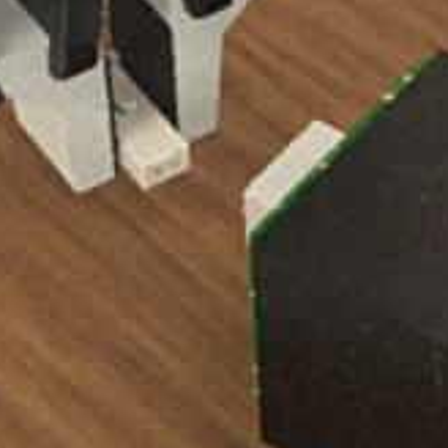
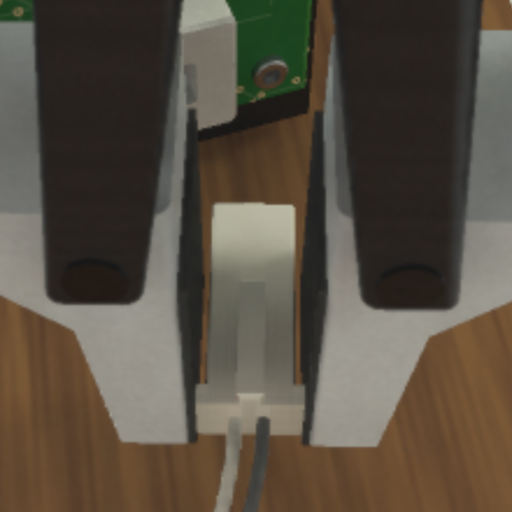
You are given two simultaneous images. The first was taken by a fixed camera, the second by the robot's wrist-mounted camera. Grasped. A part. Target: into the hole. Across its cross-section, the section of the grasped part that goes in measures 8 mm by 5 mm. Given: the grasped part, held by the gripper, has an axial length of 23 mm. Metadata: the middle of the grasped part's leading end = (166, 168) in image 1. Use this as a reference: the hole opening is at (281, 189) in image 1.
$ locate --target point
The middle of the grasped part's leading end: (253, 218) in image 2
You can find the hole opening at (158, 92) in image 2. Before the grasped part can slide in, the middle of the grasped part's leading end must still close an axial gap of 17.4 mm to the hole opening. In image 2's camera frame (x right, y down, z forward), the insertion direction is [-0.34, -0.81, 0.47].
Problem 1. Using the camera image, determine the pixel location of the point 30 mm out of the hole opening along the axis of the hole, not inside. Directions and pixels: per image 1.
(115, 104)
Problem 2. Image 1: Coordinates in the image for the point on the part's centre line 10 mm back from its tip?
(131, 127)
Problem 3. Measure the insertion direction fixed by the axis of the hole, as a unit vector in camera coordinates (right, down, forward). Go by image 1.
[0.81, 0.40, -0.42]
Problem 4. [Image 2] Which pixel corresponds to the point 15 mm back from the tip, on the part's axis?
(251, 344)
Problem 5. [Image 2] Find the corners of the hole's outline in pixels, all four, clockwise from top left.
(116, 82), (196, 62), (198, 102), (121, 122)
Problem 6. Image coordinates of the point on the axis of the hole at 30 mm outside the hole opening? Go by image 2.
(258, 315)
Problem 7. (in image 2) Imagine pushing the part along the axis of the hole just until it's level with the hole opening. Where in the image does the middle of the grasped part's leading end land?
(197, 99)
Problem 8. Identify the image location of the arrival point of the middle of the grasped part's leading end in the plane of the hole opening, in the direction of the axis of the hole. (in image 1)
(263, 218)
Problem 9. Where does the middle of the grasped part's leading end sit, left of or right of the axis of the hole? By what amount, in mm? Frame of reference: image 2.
3.5 mm right
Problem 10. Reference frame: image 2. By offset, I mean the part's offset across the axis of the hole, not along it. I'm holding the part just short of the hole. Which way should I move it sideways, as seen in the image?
Left.
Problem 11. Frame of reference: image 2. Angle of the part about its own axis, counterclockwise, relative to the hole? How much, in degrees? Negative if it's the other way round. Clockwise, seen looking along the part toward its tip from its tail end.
0.0
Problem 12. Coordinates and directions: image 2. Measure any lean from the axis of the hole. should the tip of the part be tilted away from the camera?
no
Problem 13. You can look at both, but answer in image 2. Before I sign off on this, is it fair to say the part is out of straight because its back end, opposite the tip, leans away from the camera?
No
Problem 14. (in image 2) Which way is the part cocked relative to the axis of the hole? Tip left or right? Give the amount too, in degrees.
20.2° right
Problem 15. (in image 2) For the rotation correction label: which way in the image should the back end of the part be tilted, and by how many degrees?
Right, 20.2°
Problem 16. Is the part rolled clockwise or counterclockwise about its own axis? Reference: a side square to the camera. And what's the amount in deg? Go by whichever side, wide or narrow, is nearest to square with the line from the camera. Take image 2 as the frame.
0.0°
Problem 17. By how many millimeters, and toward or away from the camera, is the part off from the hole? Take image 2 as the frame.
3.3 mm away from the camera.
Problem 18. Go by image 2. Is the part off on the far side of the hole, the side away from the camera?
Yes
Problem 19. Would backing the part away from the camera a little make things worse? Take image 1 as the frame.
No
